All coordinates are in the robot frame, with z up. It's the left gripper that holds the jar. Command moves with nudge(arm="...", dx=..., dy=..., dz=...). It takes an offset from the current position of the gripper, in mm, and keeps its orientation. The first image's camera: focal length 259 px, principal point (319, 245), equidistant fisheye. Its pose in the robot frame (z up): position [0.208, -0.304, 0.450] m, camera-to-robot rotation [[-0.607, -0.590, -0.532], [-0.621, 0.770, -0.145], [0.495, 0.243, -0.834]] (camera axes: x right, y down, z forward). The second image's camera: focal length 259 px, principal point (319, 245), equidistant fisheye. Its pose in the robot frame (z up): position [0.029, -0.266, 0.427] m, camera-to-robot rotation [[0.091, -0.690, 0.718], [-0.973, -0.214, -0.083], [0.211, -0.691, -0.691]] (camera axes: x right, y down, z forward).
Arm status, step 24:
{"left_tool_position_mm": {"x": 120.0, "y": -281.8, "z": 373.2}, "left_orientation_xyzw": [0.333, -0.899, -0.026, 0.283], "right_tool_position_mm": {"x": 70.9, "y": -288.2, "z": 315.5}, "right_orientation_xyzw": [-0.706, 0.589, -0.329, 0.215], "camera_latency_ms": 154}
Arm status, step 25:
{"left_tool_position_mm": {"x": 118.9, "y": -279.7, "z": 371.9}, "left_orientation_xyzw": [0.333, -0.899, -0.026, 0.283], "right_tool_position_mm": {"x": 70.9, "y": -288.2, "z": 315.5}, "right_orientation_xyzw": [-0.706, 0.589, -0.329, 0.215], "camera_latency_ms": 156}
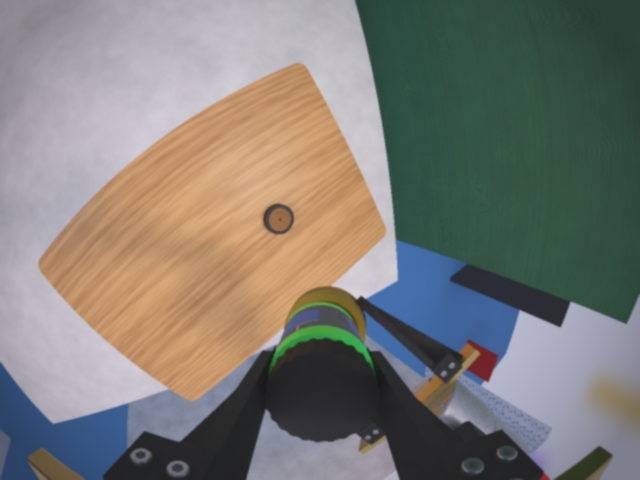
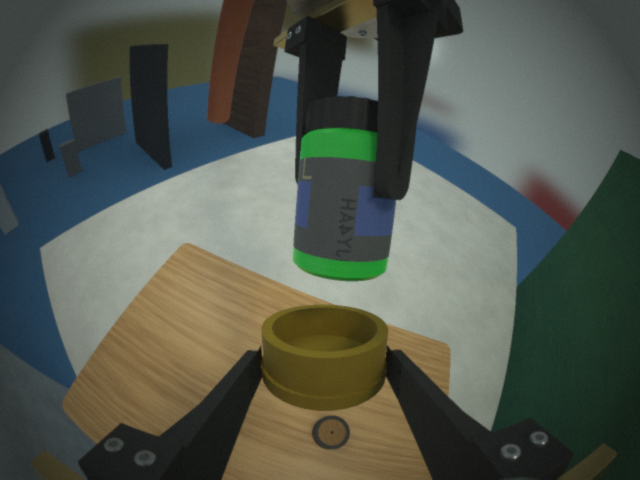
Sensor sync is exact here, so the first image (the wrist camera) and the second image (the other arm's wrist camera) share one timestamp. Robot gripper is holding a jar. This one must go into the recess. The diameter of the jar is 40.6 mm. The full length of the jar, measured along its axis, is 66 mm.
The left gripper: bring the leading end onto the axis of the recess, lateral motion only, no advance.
nudge(arm="left", dx=-4.2, dy=6.1, dz=1.6)
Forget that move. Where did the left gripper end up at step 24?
{"x": 120.0, "y": -281.8, "z": 373.2}
